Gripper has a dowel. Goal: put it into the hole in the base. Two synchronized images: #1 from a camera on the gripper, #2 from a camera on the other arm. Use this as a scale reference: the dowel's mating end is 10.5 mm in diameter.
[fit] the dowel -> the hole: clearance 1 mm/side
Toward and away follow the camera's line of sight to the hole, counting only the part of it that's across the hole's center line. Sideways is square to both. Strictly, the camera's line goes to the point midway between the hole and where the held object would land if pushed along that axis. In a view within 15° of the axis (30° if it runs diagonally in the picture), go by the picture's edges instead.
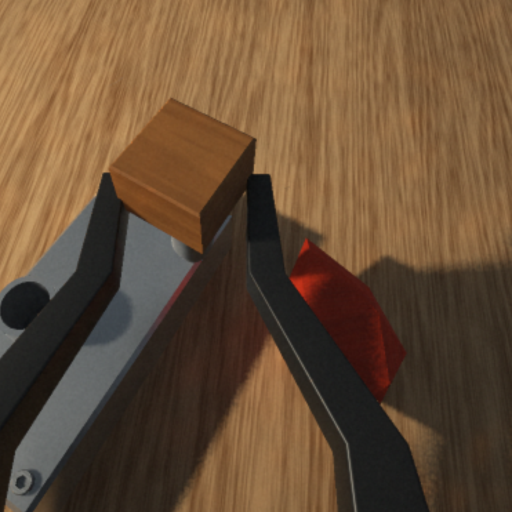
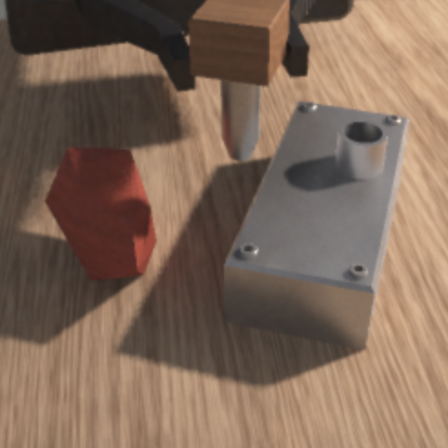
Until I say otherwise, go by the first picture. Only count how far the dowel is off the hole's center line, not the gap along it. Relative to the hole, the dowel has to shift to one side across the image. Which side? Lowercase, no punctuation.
left
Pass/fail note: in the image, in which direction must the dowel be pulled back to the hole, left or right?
Left
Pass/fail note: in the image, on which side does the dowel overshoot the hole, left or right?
Right
